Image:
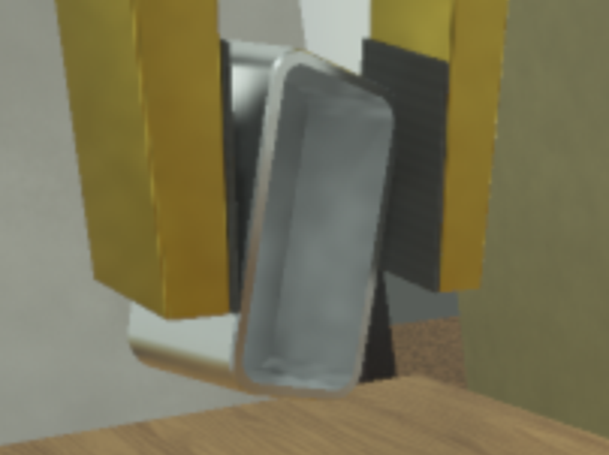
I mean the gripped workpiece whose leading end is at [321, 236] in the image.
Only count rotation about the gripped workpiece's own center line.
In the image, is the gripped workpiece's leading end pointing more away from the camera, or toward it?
Toward
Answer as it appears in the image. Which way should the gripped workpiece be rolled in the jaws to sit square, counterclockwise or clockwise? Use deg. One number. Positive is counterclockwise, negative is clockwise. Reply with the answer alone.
16
